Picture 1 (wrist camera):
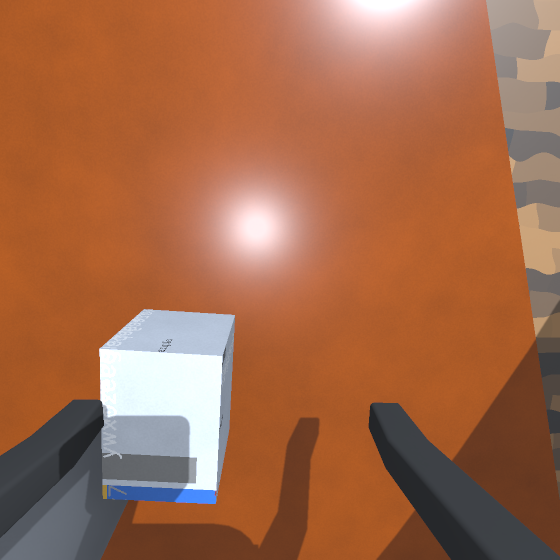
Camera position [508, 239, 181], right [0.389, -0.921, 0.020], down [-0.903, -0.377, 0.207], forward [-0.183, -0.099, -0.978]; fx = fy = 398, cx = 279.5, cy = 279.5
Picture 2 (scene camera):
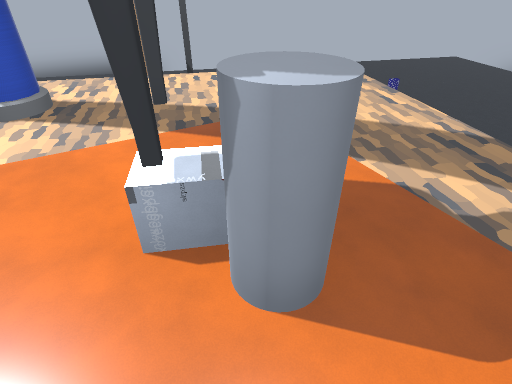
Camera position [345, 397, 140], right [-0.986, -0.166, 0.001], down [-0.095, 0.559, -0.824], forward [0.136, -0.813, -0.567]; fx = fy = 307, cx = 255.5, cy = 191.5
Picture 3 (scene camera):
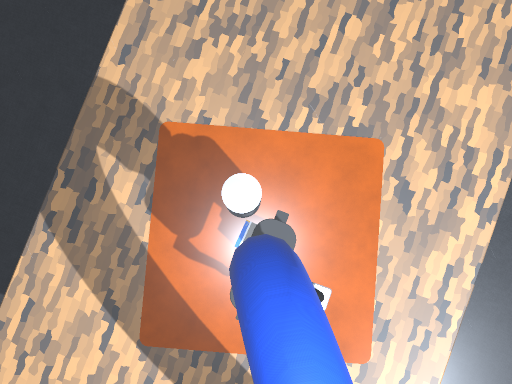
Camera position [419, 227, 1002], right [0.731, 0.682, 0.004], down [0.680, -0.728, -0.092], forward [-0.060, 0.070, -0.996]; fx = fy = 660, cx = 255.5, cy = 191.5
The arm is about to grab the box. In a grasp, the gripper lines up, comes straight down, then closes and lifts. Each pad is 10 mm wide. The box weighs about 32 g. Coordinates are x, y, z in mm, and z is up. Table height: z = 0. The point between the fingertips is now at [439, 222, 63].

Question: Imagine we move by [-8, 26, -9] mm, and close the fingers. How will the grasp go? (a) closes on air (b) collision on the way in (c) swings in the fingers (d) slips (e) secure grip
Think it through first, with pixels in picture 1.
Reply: Open fingertips: [34, 395] and [287, 397]
Their height above the table: 54 mm
Way in: clear.
Between the pads: nothing. They close 5 mm short of it.
Answer: a
